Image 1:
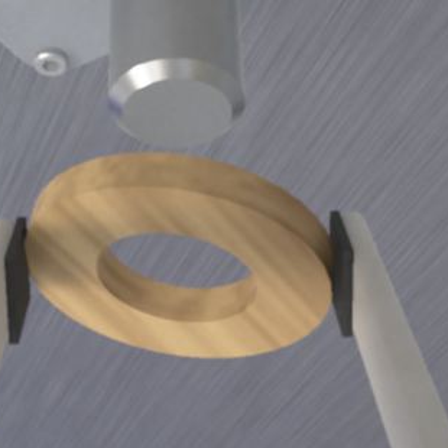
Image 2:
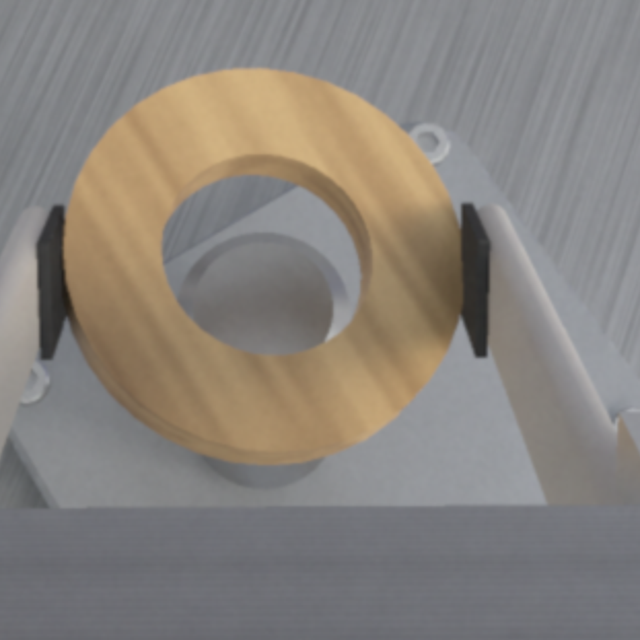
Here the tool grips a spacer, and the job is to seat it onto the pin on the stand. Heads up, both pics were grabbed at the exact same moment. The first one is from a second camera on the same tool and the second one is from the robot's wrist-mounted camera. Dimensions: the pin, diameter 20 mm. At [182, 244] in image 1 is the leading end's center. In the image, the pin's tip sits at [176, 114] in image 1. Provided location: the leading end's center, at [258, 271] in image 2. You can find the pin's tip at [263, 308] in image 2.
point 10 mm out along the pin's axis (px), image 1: [177, 169]
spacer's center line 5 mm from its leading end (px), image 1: [176, 277]
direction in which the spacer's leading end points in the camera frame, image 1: [0.16, -0.78, 0.60]
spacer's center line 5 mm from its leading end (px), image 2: [267, 253]
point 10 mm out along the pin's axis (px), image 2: [262, 278]
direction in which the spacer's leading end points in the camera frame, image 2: [-0.18, 0.37, 0.91]
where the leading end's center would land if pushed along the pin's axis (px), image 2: [259, 350]
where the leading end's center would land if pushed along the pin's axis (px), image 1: [179, 92]

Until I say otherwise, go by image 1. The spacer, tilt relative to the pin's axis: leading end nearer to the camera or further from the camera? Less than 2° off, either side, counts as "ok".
ok

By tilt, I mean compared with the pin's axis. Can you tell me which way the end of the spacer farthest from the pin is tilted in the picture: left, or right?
Left

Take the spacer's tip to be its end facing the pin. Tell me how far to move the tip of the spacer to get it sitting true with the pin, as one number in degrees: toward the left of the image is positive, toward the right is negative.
10°

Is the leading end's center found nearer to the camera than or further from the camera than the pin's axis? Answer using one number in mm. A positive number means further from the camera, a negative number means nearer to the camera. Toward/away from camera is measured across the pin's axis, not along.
-5

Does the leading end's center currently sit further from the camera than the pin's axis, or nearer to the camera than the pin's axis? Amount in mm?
5 mm nearer
